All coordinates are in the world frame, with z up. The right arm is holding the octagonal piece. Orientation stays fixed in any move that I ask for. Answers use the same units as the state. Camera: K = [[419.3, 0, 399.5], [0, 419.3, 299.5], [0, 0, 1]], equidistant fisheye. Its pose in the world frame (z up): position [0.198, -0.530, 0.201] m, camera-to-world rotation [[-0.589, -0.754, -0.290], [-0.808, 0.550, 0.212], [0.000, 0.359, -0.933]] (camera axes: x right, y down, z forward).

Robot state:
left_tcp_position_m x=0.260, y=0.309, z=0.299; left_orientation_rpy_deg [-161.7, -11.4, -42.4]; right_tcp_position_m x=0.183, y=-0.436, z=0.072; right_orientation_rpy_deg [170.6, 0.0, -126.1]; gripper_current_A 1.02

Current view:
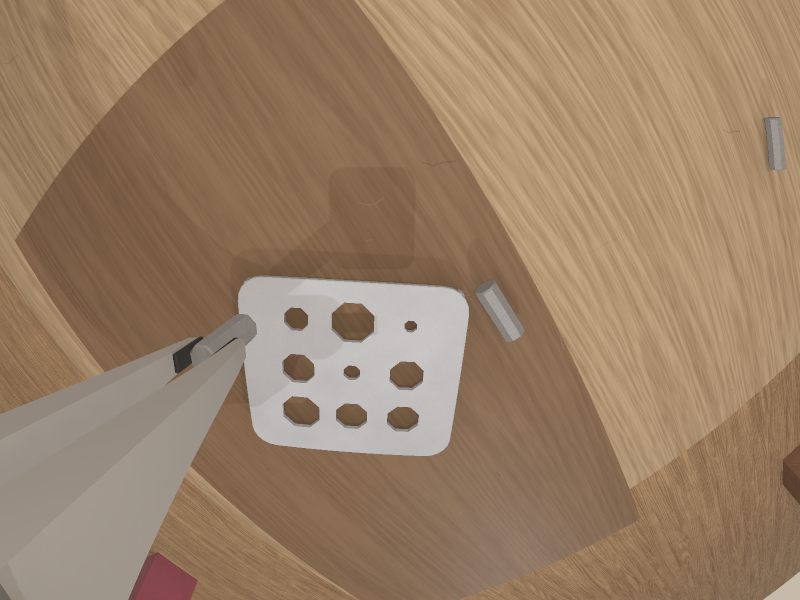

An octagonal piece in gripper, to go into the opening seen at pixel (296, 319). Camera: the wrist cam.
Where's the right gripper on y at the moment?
-0.436 m

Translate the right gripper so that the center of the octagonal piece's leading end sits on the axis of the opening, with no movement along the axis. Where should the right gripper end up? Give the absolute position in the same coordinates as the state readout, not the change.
x=0.164, y=-0.434, z=0.072

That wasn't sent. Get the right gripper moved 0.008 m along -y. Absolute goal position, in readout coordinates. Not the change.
x=0.183, y=-0.444, z=0.072
